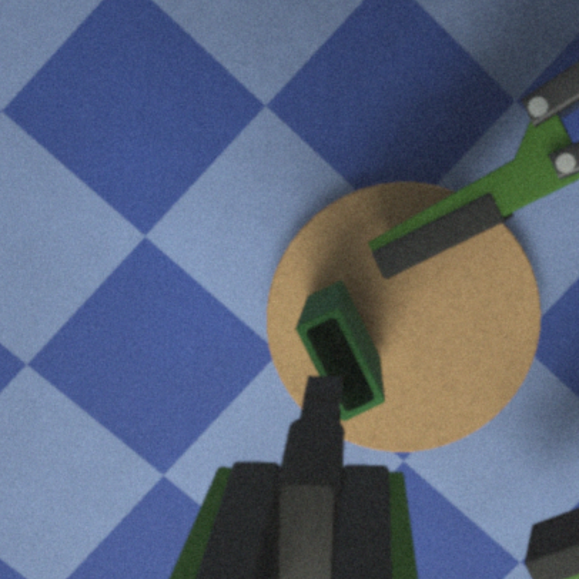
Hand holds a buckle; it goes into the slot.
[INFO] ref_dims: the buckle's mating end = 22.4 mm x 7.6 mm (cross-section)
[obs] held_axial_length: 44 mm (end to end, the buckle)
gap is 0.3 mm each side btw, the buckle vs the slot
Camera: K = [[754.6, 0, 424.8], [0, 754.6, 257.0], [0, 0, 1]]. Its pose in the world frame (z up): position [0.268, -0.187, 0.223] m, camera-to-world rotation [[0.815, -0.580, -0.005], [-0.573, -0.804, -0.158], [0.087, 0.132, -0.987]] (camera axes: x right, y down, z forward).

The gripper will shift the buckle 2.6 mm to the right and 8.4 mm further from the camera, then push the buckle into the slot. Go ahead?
Not yet. That move goes the wrong way. Swing the buckle's back end 10 deg nearer to the camera, pivoting on its leading end. Turn it 28 deg anticlockwise, as seen from its back end. Shift the buckle 2.6 mm to the right and 8.4 mm nearer to the camera. Then guide it straight in.
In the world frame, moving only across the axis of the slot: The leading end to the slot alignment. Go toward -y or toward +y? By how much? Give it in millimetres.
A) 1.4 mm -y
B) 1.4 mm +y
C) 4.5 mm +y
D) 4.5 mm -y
C
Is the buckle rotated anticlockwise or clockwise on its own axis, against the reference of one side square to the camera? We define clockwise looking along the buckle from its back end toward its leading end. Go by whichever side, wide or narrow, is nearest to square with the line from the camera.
anticlockwise
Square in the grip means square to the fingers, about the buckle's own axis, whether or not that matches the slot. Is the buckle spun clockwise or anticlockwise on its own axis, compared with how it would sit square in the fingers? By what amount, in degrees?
0 deg
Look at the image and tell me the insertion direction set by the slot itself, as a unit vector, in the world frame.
[0.00, 0.00, -1.00]
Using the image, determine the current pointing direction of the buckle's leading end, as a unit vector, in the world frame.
[0.12, 0.12, -0.99]
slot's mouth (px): [340, 365]
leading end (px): [323, 416]
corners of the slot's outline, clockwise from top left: [304, 330], [335, 315], [376, 399], [346, 413]
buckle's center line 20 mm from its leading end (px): [316, 466]
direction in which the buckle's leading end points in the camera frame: [-0.06, -0.30, 0.95]
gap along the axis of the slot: 13.3 mm
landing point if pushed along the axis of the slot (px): [326, 397]
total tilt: 10 deg
